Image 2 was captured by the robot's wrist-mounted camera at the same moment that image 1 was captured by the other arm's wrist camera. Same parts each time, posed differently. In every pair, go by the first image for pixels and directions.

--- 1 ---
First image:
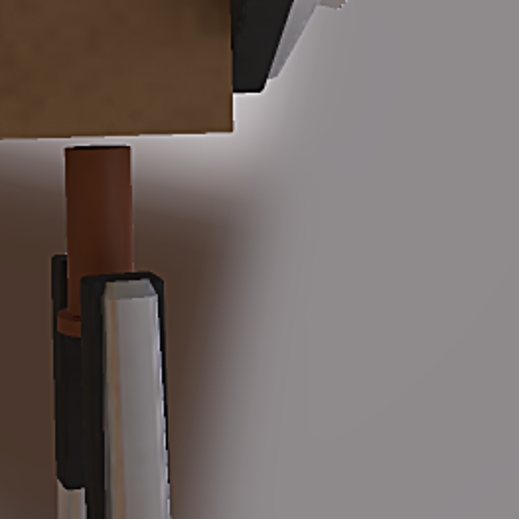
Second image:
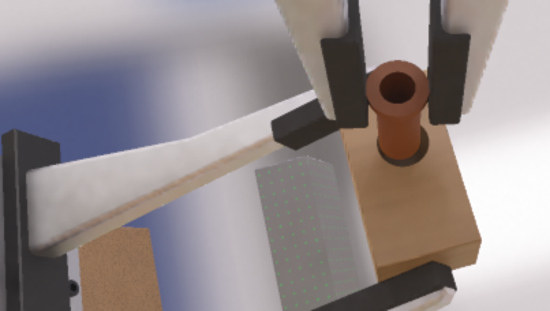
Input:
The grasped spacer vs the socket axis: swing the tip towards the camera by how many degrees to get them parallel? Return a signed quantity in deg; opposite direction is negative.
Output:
0.0
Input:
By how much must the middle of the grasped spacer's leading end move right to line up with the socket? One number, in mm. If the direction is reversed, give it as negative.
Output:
0.3
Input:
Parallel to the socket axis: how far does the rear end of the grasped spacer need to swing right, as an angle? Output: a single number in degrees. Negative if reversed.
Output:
0.0
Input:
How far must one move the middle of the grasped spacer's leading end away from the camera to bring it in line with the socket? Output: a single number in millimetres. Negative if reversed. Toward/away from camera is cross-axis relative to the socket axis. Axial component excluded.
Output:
0.8

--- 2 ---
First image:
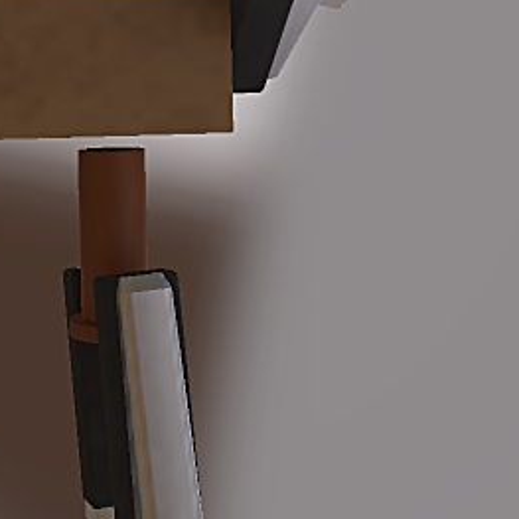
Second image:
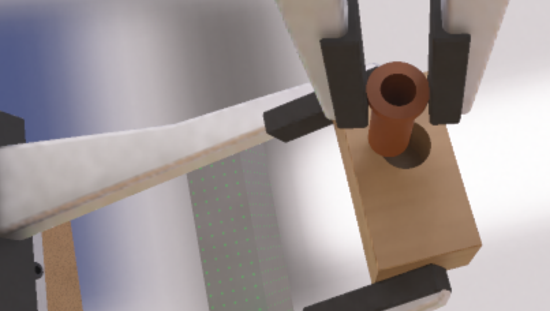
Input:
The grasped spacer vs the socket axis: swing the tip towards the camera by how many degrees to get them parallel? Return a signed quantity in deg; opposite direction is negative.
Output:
0.0
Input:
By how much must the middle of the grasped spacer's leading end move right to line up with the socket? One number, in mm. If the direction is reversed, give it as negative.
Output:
-1.6
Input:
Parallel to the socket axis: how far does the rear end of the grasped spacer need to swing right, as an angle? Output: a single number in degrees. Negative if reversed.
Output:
0.0
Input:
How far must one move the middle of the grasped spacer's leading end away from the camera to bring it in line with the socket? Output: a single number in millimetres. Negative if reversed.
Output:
3.5

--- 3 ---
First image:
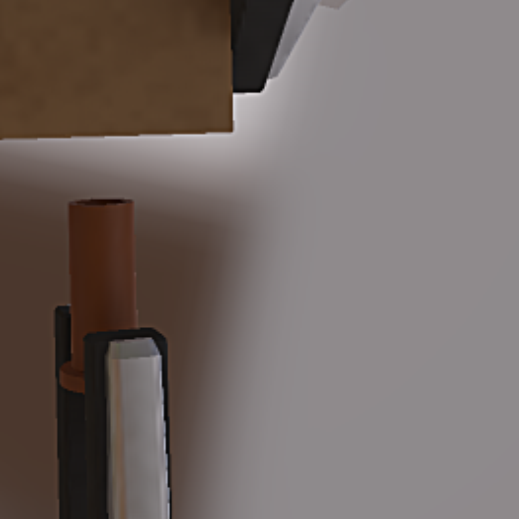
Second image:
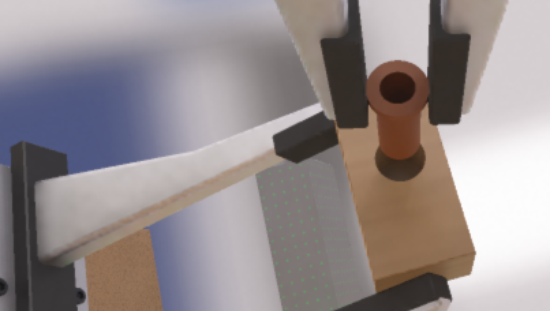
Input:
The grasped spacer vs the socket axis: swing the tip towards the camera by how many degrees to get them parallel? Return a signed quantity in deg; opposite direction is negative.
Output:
0.0
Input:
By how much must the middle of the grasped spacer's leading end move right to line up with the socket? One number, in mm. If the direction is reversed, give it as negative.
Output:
0.0
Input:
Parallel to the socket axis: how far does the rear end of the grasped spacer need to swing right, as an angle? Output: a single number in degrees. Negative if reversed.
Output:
0.0
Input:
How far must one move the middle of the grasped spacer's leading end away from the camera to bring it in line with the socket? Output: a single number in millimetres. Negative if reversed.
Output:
0.0

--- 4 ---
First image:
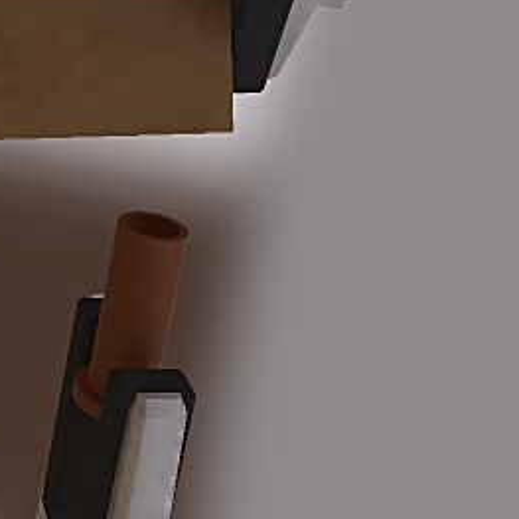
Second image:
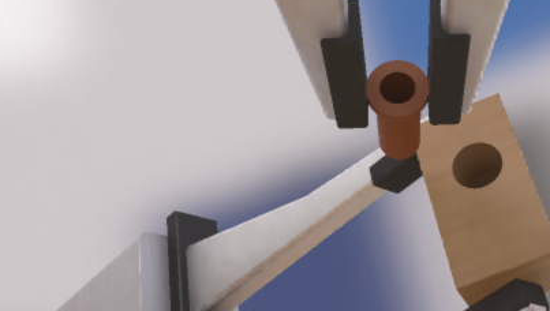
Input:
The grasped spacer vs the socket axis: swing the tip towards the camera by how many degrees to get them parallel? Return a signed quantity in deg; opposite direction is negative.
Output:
-14.7
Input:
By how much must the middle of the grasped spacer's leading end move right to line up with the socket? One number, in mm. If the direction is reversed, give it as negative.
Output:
-6.7
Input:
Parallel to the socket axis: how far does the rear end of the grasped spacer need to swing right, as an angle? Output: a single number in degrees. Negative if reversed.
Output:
11.5
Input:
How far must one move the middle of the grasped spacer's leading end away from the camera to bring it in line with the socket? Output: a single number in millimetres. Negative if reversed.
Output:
13.2

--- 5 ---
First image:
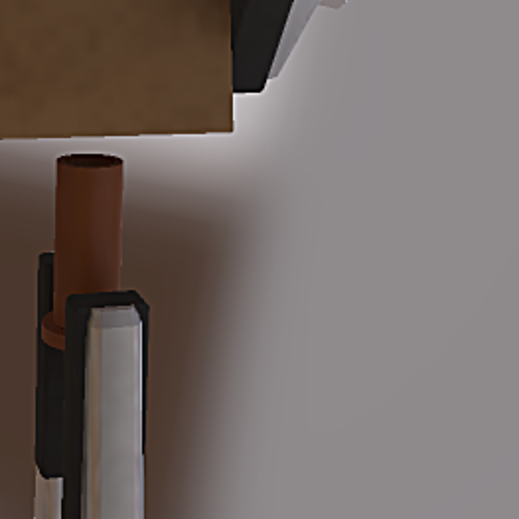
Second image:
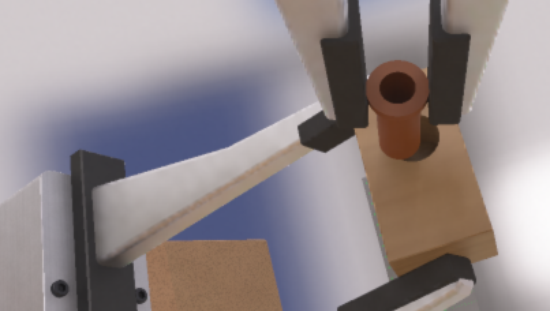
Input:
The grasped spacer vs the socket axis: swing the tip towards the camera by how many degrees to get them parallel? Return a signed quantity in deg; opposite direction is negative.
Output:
-8.4
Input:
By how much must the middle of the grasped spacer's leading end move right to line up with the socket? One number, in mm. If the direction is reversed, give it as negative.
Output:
1.3
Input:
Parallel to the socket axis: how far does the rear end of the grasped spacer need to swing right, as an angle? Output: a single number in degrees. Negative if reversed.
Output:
2.7
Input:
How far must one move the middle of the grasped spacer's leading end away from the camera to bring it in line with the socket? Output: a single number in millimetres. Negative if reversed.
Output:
3.1
